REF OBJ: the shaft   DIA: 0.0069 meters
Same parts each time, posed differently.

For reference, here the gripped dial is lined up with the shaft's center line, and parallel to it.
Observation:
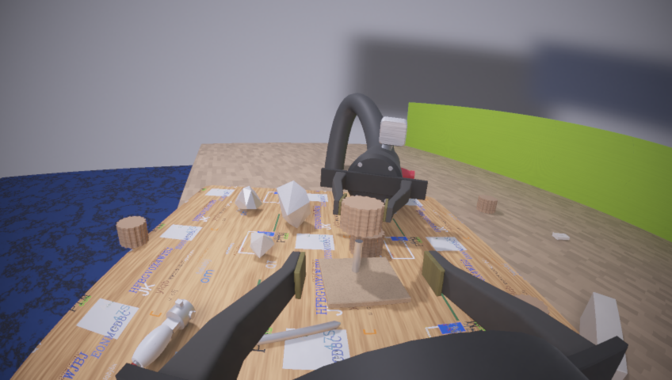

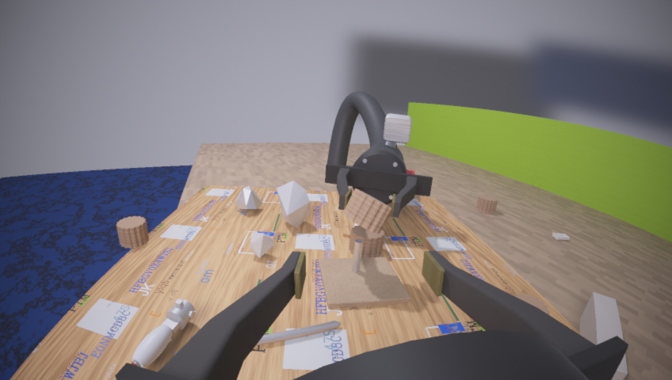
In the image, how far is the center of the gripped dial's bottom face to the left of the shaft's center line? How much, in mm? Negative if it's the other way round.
+0.3

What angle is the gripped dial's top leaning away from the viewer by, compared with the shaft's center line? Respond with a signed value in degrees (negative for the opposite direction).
+14

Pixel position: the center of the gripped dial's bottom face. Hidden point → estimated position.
(360, 223)

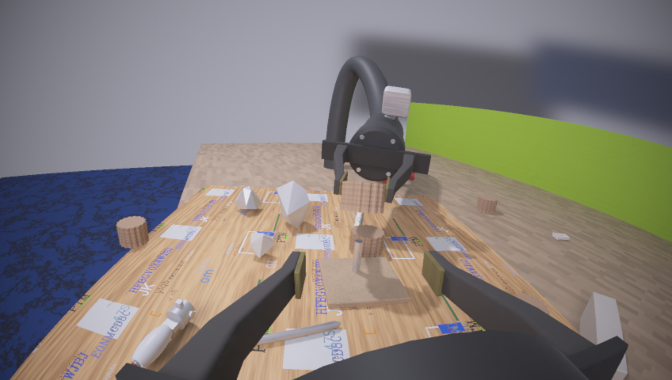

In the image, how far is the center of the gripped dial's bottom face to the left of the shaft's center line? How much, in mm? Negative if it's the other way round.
+0.6

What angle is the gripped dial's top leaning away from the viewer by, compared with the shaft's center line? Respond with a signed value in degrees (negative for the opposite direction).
+17

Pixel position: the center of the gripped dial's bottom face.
(361, 211)

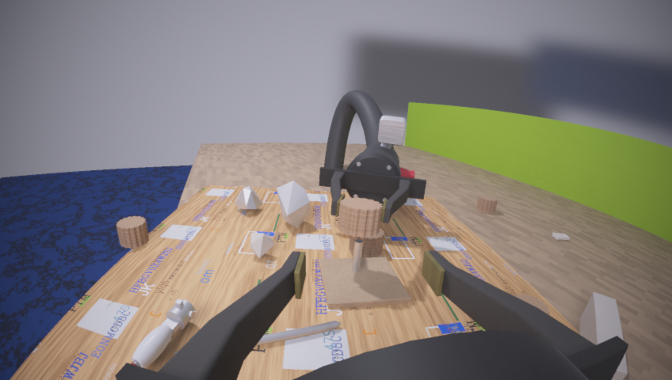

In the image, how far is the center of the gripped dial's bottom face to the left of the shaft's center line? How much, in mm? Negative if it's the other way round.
+1.6

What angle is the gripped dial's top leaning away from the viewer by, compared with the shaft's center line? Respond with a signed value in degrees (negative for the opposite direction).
+3

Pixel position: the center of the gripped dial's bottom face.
(358, 229)
